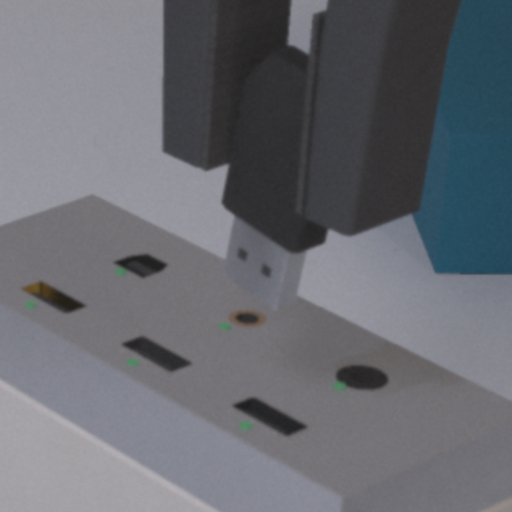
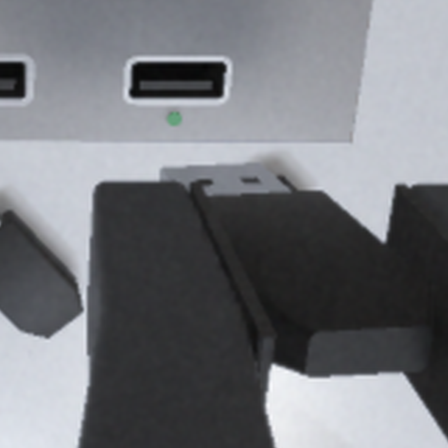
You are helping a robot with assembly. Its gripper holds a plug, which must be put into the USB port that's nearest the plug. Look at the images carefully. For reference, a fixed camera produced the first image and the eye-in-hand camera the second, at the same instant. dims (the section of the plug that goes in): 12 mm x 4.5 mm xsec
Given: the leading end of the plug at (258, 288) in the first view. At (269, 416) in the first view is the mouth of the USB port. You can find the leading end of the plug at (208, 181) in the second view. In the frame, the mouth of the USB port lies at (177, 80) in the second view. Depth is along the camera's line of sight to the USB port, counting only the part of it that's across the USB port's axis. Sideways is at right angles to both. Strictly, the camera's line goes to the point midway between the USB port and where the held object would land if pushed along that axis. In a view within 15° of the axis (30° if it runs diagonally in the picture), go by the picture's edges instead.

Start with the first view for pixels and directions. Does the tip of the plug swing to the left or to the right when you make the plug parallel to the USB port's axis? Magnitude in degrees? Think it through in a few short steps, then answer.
Tip at (258, 288)
30 mm back along its center line: (294, 124)
If it were straight, that would be at (272, 112)
The difference has a component of 22.5 px to the right
At about 6.8 px/mm, that's 22.5 / 6.8 = 3.3 mm
Its back end leans asin(3.3 / 30) = 6° that way, so its tip points to the left
Final answer: right, 6°

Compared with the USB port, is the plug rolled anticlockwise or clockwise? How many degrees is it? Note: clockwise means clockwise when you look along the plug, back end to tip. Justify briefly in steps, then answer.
Across its tip, its midline runs from (231, 270) to (285, 307)
Matched to the USB port, that would run from (231, 270) to (285, 307)
So it's rolled about 0°
Final answer: 0°

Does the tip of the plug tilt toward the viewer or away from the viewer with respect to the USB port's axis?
away

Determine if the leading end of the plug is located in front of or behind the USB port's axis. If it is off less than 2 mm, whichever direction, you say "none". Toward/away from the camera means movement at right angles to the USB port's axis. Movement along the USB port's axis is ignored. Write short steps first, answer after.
The first view: tip at (258, 288), USB port at (269, 416)
The second view: tip at (208, 181), USB port at (177, 80)
Let g be the gap along the axis, d the offset away from the first view's camera, and s the offset to the right in the first view
s ≈ -3.4 mm
In the first view it looks 19.8 mm out along the axis: 0.87 g + 0.49 d = 19.8
In the second view it looks 12.2 mm out along the axis: 0.32 g - 0.93 d - 0.17 s = 12.2
Solving: g = 25.0 mm, d = -3.9 mm
Final answer: in front
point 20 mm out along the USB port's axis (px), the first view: (279, 307)
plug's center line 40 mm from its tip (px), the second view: (367, 350)
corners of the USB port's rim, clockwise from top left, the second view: (131, 62), (227, 62), (223, 99), (128, 98)
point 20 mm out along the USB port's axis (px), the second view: (204, 127)
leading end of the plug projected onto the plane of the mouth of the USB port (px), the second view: (174, 116)
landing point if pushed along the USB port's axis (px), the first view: (247, 426)
